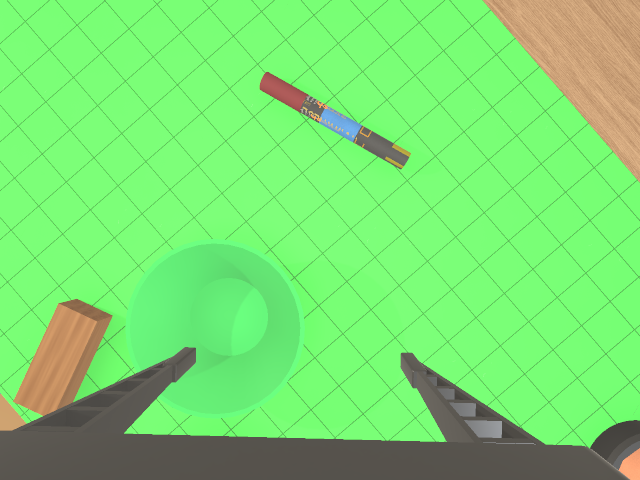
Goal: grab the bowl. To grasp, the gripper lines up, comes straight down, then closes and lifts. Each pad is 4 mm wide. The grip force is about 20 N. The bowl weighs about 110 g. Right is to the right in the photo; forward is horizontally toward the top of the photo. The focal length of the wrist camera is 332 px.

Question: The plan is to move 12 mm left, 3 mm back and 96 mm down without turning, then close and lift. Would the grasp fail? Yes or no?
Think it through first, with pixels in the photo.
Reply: Open fingertips: (229, 313) and (353, 316)
Their height above the table: 49 mm
Way in: clear.
Between the pads: nothing. They close 7 mm short of it.
Answer: Yes

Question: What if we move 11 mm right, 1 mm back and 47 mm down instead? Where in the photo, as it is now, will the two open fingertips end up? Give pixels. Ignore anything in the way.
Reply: (244, 328) and (400, 332)

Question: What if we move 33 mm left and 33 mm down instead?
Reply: (159, 333) and (325, 337)
